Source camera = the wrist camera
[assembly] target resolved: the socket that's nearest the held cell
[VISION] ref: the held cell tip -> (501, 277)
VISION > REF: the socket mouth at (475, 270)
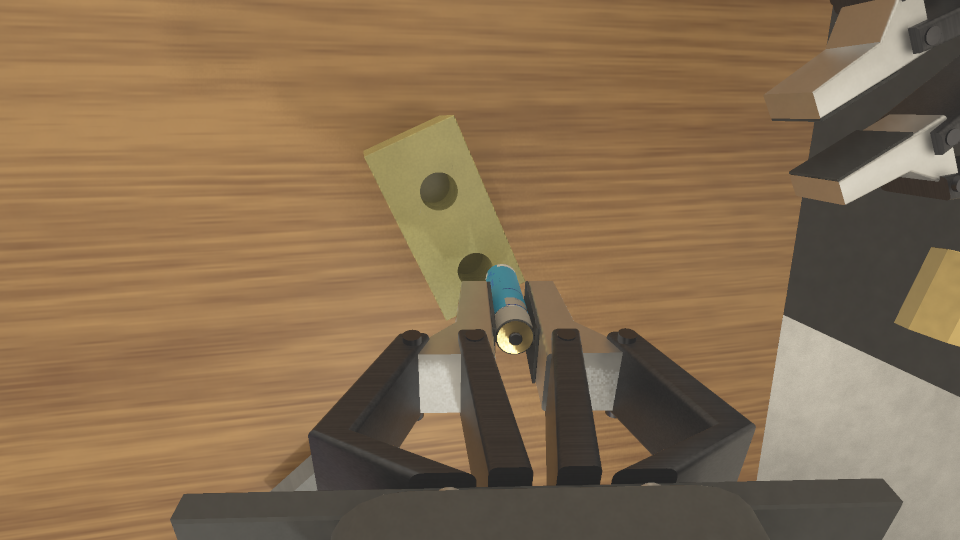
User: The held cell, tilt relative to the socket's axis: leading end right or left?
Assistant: right

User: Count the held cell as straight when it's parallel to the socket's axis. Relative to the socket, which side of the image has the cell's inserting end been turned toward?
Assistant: Right

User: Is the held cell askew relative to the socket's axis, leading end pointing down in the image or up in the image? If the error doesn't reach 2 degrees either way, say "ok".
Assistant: up

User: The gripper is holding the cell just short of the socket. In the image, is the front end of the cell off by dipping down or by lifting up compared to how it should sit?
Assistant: up

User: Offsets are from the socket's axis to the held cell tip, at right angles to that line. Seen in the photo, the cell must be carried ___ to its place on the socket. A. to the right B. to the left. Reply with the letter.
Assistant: B
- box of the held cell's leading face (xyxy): [486, 264, 515, 291]
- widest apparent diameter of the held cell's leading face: 30 px
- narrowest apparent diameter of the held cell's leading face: 27 px
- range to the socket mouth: 18.9 cm
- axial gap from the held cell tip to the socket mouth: 9.7 mm
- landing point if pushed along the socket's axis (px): (494, 270)
